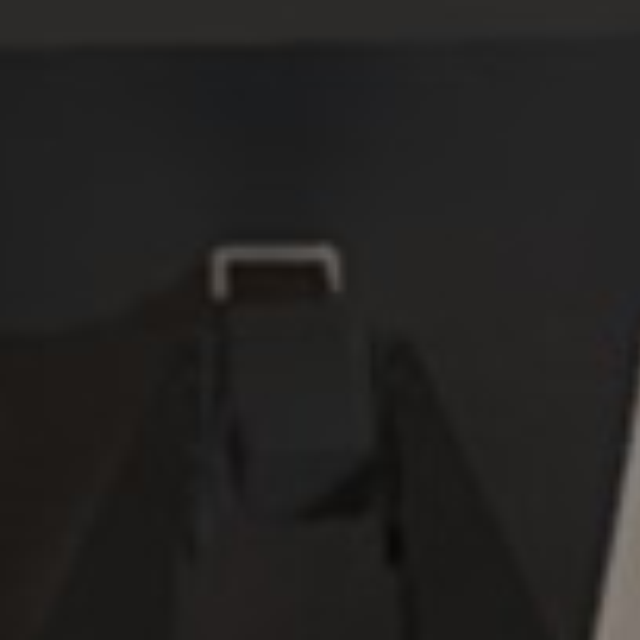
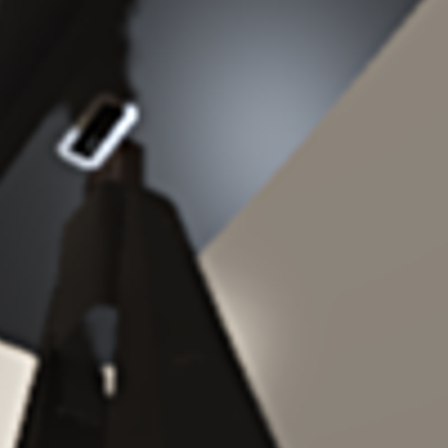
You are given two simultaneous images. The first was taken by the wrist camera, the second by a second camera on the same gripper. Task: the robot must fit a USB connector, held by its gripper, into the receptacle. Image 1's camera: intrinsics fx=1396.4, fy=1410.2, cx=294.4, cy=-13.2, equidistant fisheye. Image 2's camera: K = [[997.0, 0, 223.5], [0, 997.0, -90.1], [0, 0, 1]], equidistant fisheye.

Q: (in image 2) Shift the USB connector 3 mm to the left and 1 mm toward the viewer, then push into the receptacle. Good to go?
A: Not yet. Tilt the USB connector's back end 3° toward the viewer, pivoting on its tip. Then make that move, and slide it straight in.

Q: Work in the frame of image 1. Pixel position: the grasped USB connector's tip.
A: (275, 278)

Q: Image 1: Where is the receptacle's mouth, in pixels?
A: (275, 273)

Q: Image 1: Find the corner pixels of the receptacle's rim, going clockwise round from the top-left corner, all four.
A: (222, 256), (328, 254), (327, 290), (223, 292)

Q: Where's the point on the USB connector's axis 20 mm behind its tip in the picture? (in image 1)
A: (292, 385)

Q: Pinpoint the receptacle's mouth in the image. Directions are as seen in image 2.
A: (97, 131)

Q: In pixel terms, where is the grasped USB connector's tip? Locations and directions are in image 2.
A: (115, 162)

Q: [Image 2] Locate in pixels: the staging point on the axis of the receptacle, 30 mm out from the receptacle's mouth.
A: (90, 260)

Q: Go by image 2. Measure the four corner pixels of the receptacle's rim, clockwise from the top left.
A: (103, 98), (130, 112), (90, 163), (64, 150)

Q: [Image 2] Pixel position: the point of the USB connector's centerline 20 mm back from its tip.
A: (109, 254)

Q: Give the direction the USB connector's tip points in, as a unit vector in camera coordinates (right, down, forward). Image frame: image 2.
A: [-0.04, -0.45, 0.89]

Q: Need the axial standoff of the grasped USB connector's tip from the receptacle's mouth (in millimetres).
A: 6 mm

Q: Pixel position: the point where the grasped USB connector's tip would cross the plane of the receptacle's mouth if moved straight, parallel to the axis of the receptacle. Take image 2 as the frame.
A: (115, 139)

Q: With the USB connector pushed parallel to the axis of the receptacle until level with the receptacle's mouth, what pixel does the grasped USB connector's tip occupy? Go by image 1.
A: (273, 249)
